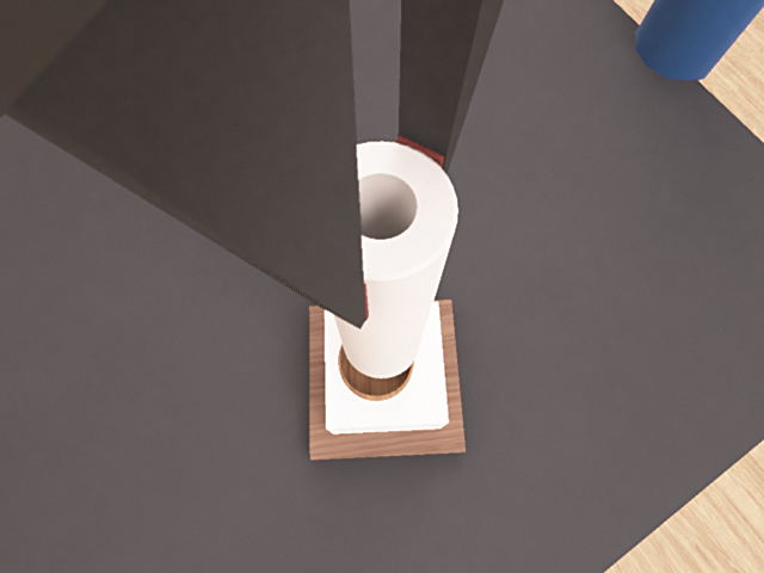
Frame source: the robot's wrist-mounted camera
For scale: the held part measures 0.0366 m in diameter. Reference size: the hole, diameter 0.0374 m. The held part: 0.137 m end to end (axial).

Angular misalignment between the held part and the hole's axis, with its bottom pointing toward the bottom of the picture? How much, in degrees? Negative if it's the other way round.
0

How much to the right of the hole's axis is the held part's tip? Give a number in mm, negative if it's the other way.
2.8

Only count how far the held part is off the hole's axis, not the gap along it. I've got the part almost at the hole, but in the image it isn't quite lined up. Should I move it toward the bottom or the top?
bottom

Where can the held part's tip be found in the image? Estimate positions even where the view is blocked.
(381, 339)

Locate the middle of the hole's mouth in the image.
(376, 359)

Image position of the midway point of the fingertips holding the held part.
(382, 252)

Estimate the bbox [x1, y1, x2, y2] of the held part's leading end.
[343, 303, 419, 377]

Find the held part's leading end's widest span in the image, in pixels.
77 px

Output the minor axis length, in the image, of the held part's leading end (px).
74 px

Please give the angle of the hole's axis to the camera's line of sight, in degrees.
11 deg

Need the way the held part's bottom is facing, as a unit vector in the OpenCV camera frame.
[0.00, 0.32, 0.95]

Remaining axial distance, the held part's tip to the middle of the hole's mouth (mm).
Can't tell exactly from nearly end-on: roughly 13 to 43 mm. A side view would settle it.

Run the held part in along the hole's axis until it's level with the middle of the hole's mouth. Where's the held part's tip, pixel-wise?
(381, 351)

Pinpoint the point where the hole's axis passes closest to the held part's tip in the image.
(375, 348)
